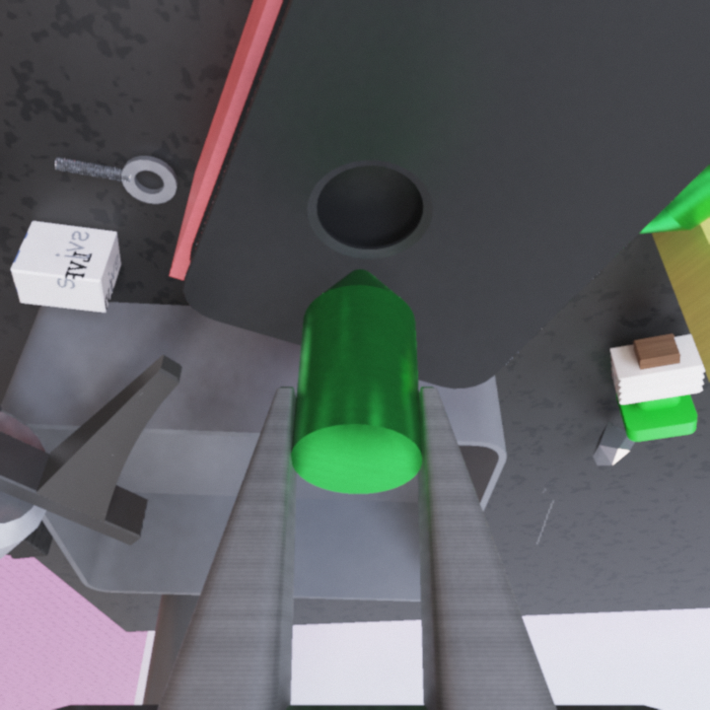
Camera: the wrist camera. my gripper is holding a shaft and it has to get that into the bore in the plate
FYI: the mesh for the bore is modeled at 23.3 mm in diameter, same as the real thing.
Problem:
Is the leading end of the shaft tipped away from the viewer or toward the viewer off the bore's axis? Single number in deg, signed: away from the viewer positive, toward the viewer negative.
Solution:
1.1
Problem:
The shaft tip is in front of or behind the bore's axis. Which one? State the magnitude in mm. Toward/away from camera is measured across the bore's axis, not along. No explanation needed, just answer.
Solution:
7 mm behind
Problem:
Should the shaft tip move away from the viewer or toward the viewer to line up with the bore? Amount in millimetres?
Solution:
7 mm toward
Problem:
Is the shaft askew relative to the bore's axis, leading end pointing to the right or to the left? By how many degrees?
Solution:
0.6° right
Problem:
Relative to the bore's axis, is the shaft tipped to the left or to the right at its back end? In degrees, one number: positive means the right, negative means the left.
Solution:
-0.6
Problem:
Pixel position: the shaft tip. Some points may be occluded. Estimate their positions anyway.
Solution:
(360, 278)
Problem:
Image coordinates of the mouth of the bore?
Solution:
(369, 213)
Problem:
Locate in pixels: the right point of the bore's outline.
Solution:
(423, 212)
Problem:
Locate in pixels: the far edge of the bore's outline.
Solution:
(369, 252)
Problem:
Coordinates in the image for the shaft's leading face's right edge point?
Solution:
(372, 278)
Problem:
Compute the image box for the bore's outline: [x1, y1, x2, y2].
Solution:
[316, 168, 423, 252]
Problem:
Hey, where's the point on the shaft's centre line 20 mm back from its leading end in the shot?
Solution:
(358, 349)
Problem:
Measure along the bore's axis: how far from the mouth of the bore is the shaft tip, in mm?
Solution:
13 mm
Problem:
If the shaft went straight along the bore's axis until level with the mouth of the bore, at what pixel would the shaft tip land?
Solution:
(360, 236)
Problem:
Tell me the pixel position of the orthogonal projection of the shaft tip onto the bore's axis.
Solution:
(370, 254)
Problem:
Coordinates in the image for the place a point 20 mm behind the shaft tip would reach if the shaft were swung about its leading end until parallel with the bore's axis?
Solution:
(359, 351)
